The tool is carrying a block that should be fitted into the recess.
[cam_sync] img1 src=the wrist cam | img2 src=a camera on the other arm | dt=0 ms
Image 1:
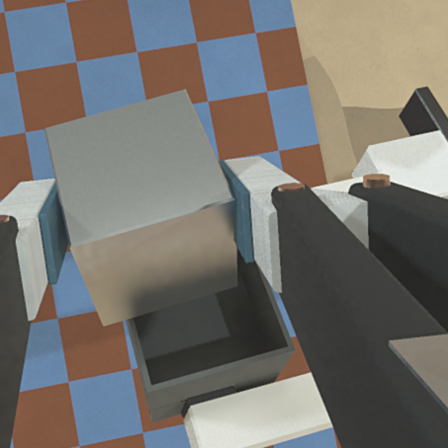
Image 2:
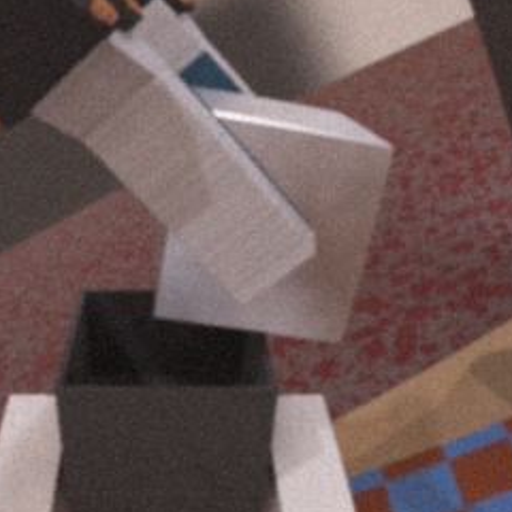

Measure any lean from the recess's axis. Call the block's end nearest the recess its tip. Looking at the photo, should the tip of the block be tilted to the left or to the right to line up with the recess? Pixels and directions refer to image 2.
To the right.
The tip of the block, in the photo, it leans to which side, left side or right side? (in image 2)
left
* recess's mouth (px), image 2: (166, 333)
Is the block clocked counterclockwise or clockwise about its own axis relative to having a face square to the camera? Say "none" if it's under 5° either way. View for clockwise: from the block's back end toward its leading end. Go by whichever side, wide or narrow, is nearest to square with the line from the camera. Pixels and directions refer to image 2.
counterclockwise
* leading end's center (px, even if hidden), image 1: (153, 250)
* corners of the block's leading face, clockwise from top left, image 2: (157, 251), (302, 272), (337, 342), (156, 318)
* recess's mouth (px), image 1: (199, 299)
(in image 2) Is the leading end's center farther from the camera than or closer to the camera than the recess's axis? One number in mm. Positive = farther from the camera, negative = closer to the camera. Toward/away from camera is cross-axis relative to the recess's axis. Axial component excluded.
9
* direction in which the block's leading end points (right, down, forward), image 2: [-0.16, 0.90, 0.40]
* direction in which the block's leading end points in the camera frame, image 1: [0.13, 0.61, 0.78]
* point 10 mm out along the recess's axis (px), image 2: (166, 288)
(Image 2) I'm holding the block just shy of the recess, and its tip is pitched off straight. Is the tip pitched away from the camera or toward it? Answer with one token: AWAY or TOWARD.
TOWARD
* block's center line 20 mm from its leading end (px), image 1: (143, 207)
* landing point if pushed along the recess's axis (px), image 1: (153, 257)
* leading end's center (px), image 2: (239, 292)
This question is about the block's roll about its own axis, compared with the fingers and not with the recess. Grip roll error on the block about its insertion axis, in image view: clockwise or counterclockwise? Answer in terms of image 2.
counterclockwise
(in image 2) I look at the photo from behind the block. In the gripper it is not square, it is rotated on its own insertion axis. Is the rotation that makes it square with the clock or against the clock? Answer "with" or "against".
with
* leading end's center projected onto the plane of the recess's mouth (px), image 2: (238, 312)
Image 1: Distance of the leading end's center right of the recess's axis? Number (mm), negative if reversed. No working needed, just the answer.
-13
